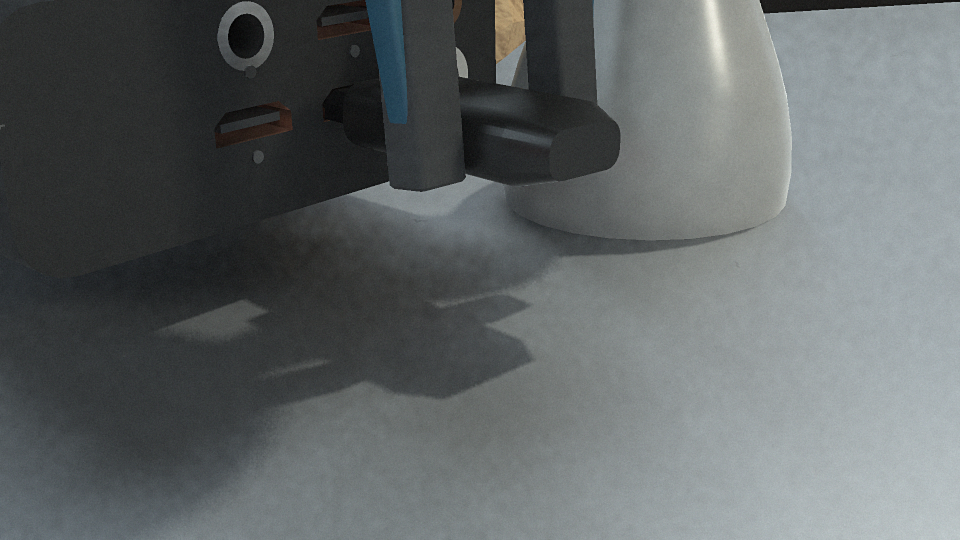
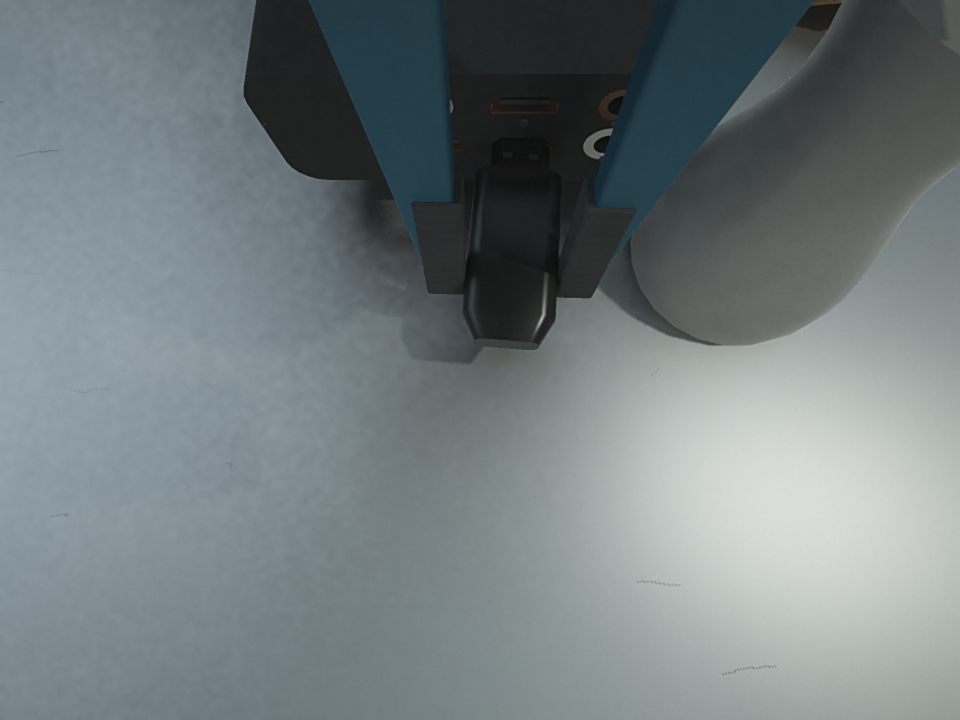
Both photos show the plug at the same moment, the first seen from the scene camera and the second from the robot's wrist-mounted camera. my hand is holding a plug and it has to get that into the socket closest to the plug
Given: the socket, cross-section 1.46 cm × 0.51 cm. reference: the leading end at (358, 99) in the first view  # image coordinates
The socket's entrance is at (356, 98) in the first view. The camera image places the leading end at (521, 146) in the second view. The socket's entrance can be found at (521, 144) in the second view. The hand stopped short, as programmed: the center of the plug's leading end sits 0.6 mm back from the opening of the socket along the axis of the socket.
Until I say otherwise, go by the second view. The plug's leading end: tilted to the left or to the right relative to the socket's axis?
right
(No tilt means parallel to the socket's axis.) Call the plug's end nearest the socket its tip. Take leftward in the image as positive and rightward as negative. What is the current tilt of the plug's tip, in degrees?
-3°
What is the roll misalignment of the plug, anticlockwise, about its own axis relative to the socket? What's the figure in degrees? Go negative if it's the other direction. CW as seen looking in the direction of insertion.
-2
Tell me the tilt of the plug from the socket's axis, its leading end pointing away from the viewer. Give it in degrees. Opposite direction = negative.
+1
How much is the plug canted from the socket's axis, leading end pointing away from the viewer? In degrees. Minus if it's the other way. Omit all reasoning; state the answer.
+1
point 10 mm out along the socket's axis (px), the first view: (397, 107)
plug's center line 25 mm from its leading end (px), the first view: (460, 122)
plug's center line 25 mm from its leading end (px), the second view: (514, 240)
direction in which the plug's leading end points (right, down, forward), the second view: [0.08, -0.97, 0.22]
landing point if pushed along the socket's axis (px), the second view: (521, 144)
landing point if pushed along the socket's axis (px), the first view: (355, 99)
